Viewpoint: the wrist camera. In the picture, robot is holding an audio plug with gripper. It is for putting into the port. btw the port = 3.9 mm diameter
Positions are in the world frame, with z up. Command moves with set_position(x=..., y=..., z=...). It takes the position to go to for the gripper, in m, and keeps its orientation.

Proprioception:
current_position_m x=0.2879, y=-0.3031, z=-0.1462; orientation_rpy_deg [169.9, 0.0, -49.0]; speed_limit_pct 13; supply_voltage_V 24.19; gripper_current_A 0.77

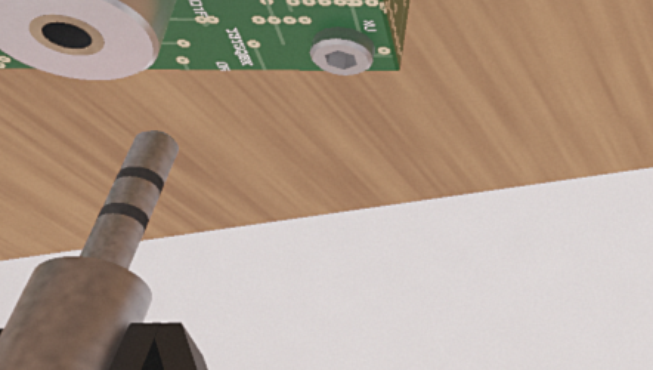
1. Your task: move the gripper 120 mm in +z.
set_position(x=0.2879, y=-0.3031, z=-0.0262)
